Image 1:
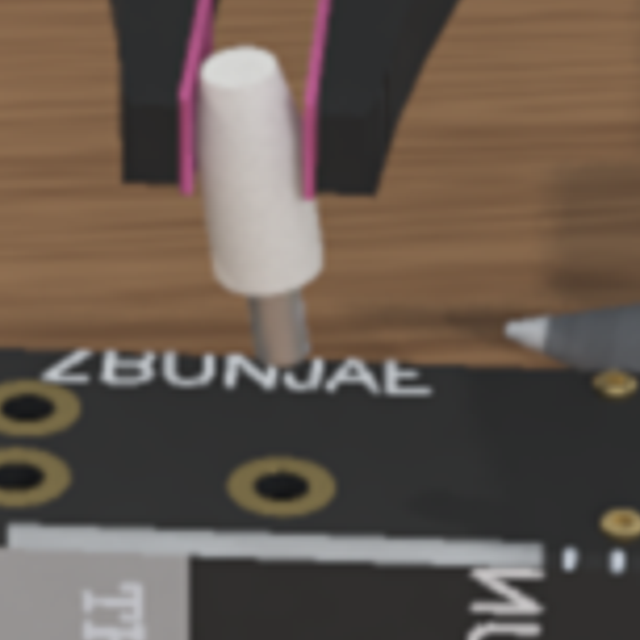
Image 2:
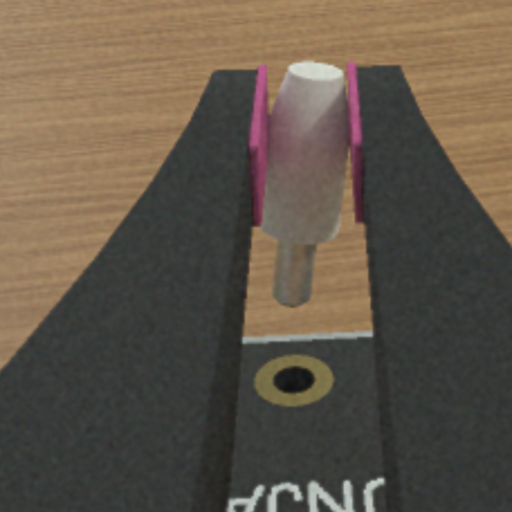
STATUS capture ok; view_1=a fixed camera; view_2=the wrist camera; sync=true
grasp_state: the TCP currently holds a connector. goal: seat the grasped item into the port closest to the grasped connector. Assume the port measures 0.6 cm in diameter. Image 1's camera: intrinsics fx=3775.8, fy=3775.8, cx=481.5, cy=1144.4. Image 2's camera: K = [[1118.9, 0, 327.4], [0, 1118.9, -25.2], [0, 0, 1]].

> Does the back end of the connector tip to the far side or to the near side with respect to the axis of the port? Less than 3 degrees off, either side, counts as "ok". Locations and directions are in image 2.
Far side

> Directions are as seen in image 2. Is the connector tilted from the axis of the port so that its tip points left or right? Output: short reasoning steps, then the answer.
Tip at [290, 299]
30 mm back along its center line: [313, 90]
If it were straight, that would be at [282, 95]
The difference has a component of 32.0 px right
At about 7.79 px/mm, that's 32.0 / 7.79 = 4.1 mm
Its back end leans asin(4.1 / 30) = 8° that way, so its tip points left
So: Left

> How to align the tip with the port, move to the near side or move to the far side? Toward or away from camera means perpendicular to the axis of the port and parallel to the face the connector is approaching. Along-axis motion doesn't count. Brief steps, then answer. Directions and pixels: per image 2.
Image 2: tip at [290, 299], port at [293, 380]
Image 1: tip at [283, 357], port at [281, 486]
Let g be the gap along the axis, d the offset away from image 2's camera, and s the offset to the right in image 2
s ≈ 0.0 mm
In image 2 it looks 10.2 mm out along the axis: 0.8 g + 0.61 d = 10.2
In image 1 it looks 12.9 mm out along the axis: 0.85 g - 0.53 d + 0.01 s = 12.9
Solving: g = 14.1 mm, d = -1.8 mm
So: Far side
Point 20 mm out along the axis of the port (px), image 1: [283, 314]
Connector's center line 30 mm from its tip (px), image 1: [242, 93]
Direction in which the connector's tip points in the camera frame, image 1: [0.09, 0.70, 0.71]
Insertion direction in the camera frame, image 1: [-0.04, 0.75, 0.66]
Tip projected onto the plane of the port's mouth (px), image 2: [294, 387]
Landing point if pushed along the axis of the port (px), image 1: [281, 478]
